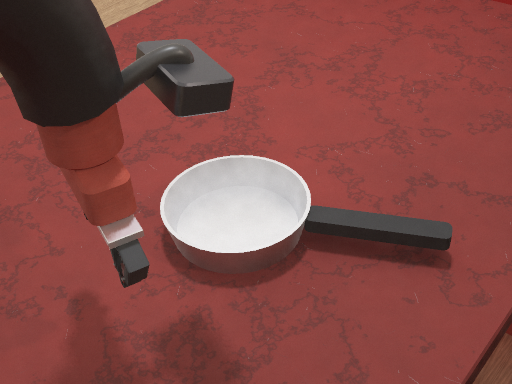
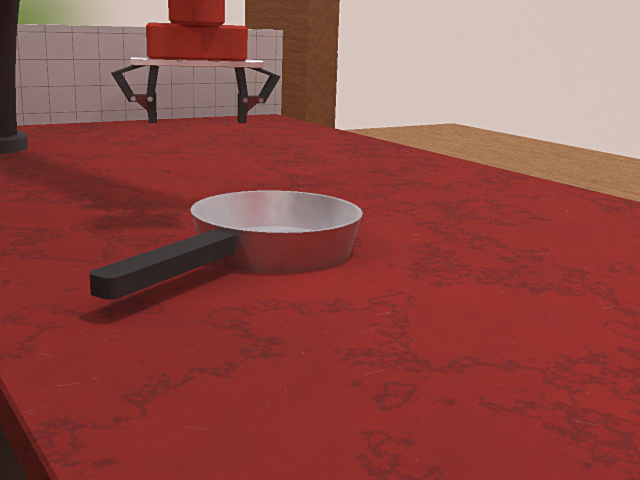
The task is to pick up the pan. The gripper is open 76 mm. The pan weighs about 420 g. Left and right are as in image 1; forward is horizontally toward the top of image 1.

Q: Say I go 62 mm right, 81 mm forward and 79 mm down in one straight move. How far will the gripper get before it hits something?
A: About 87 mm
